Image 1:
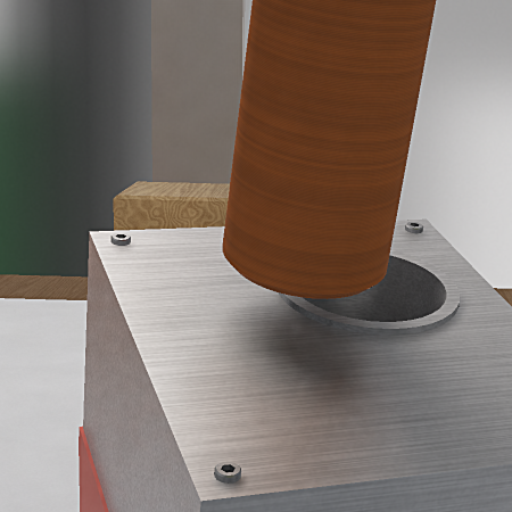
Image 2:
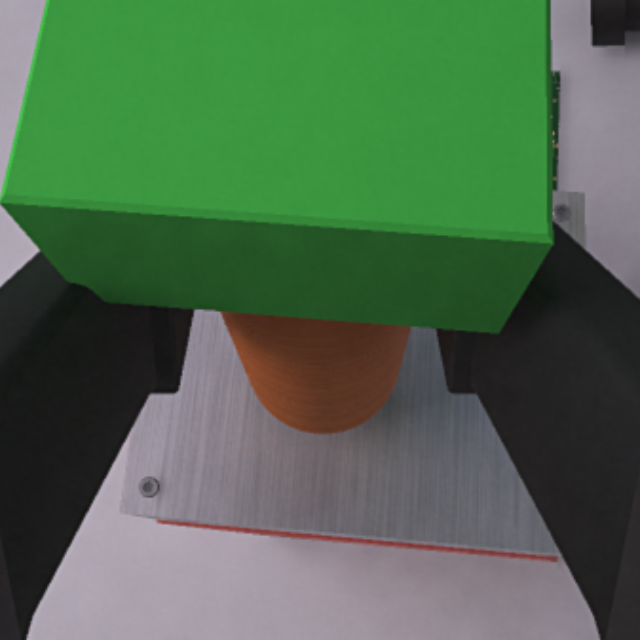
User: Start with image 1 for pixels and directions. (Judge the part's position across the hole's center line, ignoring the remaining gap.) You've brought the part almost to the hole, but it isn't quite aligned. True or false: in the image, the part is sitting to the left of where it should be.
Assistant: True

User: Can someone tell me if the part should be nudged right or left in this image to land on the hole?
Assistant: It should be nudged right.

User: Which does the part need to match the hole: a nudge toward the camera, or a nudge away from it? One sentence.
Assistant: It needs a nudge away from the camera.

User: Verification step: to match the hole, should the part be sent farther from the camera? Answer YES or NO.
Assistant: YES

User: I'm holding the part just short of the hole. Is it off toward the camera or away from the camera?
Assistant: It's off toward the camera.

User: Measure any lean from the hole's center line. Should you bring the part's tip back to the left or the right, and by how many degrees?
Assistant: The right, 1.9°

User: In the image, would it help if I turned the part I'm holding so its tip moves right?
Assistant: Yes
